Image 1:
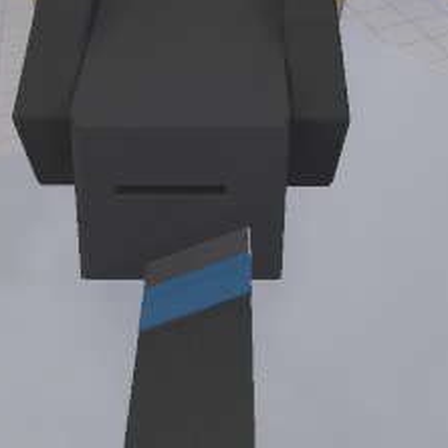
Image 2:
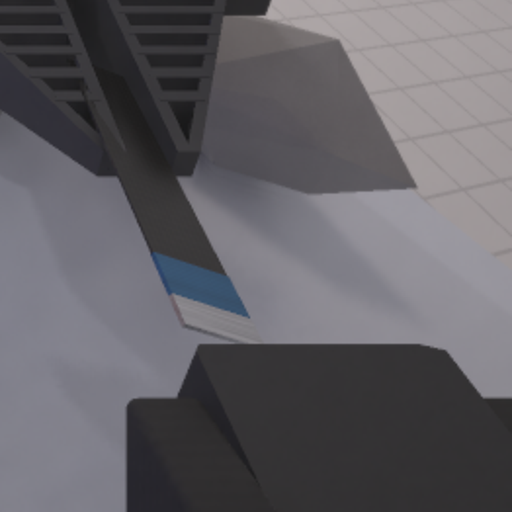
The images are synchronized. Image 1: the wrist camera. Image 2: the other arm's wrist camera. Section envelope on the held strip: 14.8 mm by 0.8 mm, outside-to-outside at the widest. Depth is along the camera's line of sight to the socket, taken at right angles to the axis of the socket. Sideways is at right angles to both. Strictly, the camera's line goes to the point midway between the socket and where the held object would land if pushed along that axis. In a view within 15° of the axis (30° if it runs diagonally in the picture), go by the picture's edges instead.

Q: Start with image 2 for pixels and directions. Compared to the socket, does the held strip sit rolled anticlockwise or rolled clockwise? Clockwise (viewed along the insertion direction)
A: anticlockwise

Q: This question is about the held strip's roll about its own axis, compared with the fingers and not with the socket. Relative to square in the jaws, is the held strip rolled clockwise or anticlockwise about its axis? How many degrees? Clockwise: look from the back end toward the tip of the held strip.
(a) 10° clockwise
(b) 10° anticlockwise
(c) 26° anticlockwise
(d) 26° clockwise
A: c

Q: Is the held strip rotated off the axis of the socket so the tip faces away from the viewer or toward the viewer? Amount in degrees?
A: away, 2°

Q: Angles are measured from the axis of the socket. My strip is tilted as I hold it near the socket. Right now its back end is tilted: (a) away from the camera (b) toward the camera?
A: b

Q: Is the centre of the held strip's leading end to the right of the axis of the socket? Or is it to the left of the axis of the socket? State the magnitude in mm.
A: left, 4.5 mm

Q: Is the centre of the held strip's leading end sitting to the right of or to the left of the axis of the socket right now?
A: left

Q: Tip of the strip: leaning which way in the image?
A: Left

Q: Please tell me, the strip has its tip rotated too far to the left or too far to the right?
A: Too far to the left.
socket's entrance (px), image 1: (170, 191)
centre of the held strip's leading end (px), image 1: (198, 247)
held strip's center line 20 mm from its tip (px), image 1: (189, 398)
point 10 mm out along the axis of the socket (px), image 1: (165, 252)
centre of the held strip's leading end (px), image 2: (224, 338)
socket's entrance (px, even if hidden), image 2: (292, 394)
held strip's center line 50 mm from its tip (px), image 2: (95, 68)
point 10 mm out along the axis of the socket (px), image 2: (247, 313)
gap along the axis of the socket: 7.7 mm
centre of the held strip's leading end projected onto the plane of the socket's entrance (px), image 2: (257, 402)
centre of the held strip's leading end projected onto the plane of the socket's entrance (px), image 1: (199, 202)

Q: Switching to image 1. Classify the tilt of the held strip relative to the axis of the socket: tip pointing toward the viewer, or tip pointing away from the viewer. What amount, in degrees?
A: away, 3°

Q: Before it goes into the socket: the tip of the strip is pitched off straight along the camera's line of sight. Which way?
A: Away from the lens
